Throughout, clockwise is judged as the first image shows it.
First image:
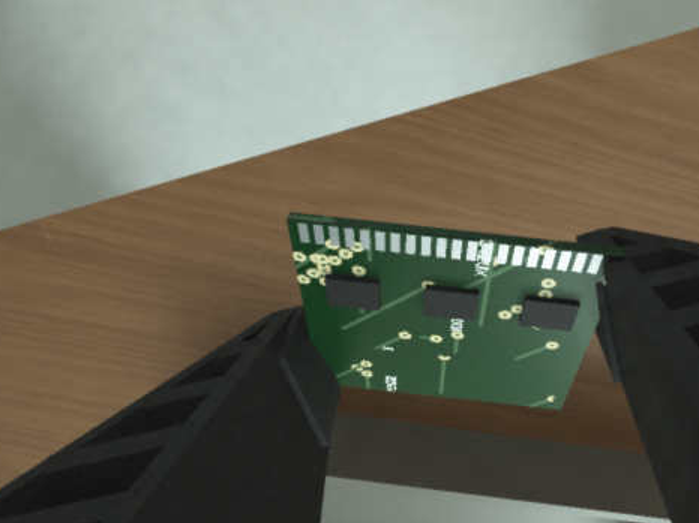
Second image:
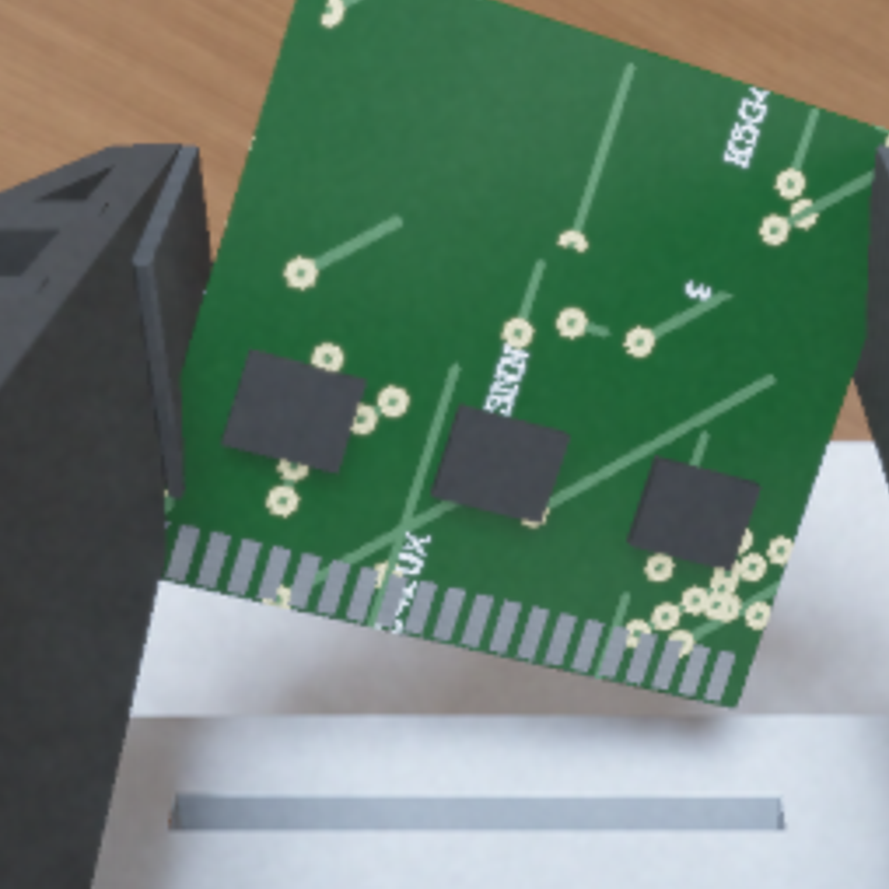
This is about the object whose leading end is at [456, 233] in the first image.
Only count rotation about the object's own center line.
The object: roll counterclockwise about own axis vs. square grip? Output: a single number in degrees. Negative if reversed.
-12
